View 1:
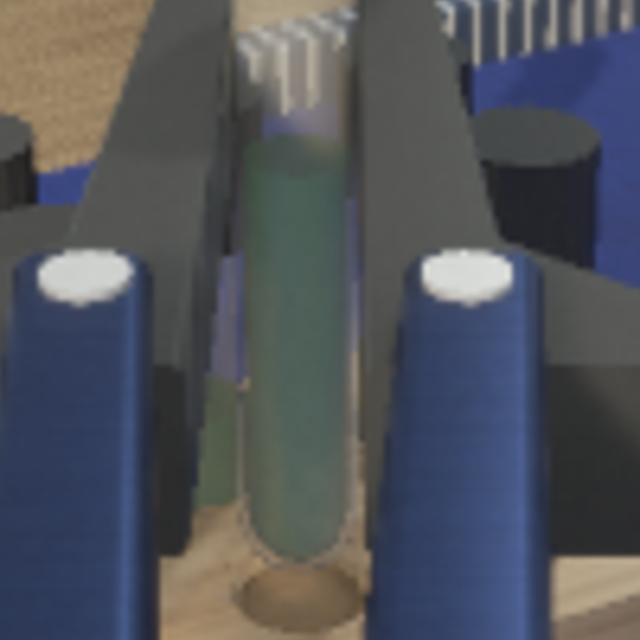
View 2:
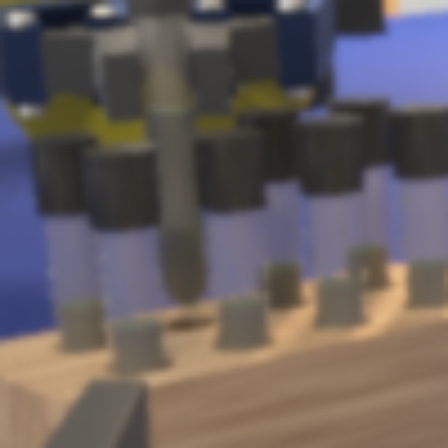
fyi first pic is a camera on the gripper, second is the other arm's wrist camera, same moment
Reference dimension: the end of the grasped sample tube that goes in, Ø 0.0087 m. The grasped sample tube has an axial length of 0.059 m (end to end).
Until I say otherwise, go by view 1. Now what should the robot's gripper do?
It's lined up and straight, so guide it straight in.
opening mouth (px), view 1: (301, 589)
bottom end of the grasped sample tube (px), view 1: (298, 562)
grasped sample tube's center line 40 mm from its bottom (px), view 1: (294, 56)
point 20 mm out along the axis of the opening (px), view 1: (300, 350)
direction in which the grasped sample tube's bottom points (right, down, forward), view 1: [0.00, 0.94, 0.34]
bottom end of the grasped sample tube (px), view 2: (187, 308)
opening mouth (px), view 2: (187, 323)
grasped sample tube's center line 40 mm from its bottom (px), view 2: (164, 63)
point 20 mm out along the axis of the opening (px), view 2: (176, 203)
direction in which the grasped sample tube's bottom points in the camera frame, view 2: [0.05, 0.96, 0.28]
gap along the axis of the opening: 2.5 mm
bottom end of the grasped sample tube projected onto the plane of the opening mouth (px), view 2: (188, 323)
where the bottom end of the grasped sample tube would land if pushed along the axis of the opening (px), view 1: (298, 591)
